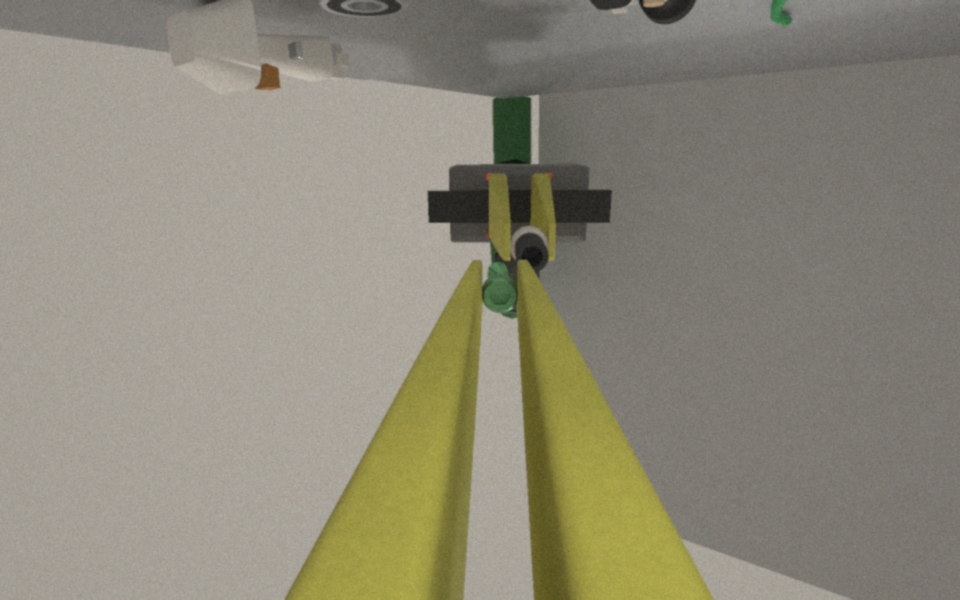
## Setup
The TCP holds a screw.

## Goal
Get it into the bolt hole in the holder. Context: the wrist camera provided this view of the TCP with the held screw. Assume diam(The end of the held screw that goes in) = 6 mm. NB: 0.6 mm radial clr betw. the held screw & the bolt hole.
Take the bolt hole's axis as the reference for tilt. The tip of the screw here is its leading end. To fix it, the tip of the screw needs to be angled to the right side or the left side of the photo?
It needs to be angled to the right side.
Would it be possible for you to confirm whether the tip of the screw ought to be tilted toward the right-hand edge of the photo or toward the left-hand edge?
It ought to be tilted toward the right-hand edge.
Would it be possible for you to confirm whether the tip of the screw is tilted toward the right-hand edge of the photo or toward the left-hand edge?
It is tilted toward the left-hand edge.
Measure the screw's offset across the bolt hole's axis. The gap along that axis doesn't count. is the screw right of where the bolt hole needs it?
no
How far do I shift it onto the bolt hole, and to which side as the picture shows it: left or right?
11.8 mm to the right
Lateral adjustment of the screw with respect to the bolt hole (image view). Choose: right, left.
Right
